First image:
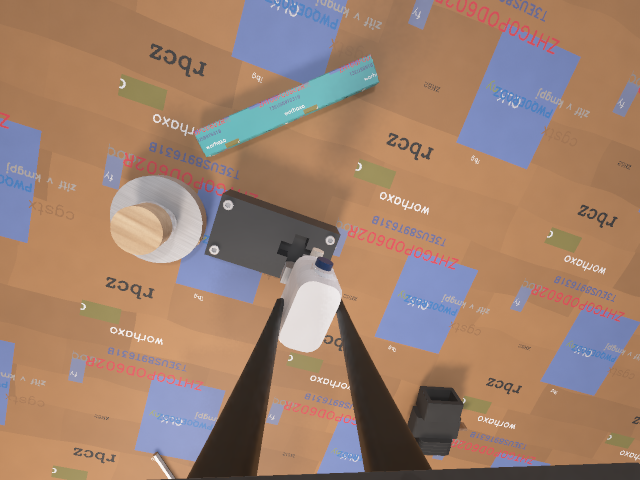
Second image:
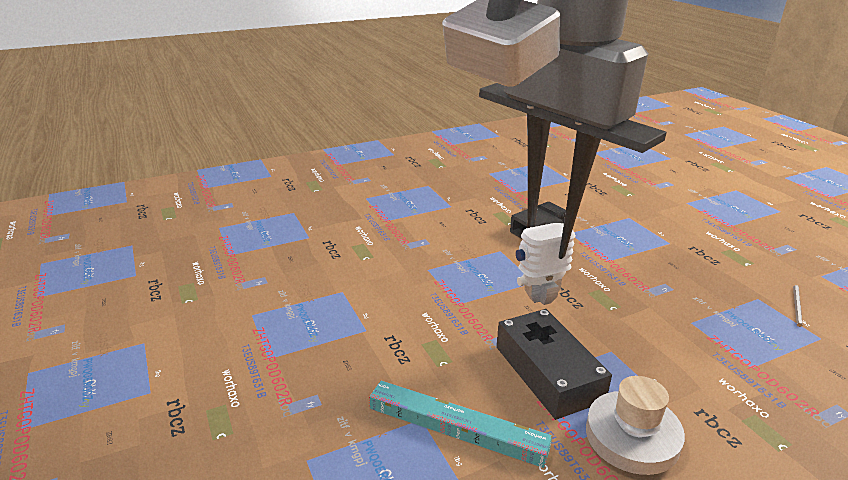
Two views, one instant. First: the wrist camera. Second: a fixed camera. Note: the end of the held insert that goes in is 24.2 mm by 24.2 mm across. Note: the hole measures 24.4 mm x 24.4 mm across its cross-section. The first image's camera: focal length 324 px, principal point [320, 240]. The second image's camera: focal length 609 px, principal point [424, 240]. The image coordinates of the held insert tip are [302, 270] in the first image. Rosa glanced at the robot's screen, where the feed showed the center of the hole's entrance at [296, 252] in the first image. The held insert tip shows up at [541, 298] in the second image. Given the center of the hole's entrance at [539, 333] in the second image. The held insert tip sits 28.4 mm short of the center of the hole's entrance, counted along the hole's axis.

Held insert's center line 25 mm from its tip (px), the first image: [305, 288]
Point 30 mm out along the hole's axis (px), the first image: [296, 268]
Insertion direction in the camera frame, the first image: [-0.07, -0.26, 0.96]
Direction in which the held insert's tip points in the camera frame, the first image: [-0.11, -0.29, 0.95]
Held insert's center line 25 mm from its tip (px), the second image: [544, 268]
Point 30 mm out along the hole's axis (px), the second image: [544, 299]
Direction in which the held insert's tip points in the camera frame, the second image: [0.00, 0.88, 0.47]
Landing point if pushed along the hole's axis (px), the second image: [537, 329]
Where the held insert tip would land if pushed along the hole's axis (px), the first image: [301, 255]

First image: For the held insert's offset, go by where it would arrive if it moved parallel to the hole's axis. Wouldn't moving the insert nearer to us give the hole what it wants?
Yes

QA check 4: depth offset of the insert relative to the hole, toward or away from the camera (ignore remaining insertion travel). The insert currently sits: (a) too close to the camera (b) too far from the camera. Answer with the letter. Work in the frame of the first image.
b

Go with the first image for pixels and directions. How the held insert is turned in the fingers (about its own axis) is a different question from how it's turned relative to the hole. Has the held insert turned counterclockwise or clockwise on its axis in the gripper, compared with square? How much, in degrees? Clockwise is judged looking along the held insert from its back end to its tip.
22° clockwise

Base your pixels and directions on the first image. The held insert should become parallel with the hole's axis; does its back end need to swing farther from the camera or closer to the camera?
Closer

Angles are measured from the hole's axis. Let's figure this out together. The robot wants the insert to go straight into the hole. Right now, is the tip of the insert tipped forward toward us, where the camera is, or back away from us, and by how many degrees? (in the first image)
Forward toward us, 2 degrees.

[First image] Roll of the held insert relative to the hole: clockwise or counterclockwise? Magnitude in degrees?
2° clockwise
